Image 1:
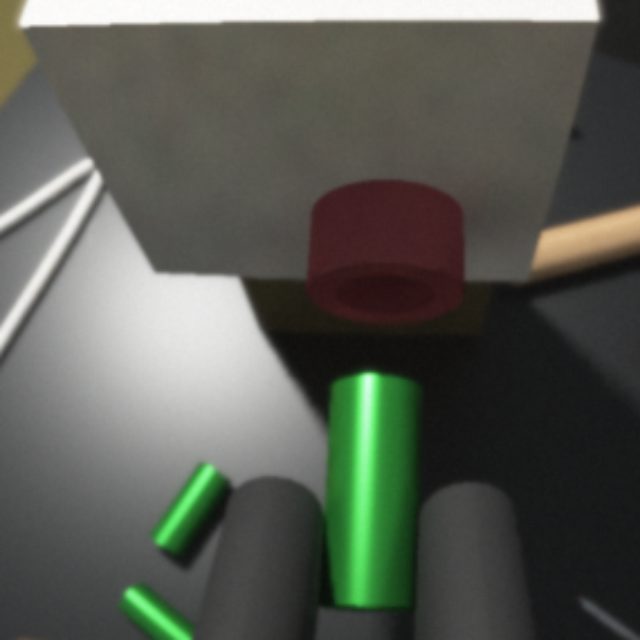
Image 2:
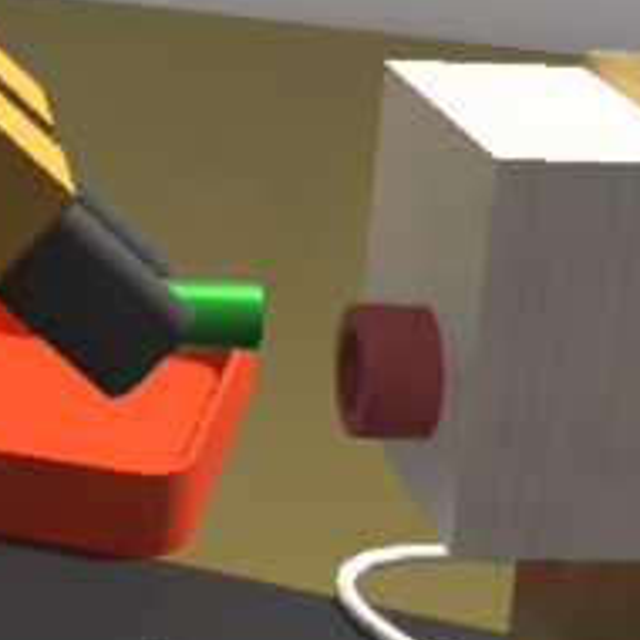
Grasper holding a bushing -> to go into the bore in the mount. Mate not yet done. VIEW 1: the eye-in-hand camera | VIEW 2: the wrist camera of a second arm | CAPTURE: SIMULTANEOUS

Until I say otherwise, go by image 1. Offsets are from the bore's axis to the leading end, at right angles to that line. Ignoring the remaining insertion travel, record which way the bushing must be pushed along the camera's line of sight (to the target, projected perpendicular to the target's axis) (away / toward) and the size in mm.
Away, 8 mm

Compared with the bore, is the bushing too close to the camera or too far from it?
Too close

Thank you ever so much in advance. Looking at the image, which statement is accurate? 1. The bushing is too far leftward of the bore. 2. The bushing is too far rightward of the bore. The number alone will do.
1

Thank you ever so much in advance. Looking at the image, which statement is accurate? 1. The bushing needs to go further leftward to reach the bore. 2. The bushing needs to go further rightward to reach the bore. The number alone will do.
2
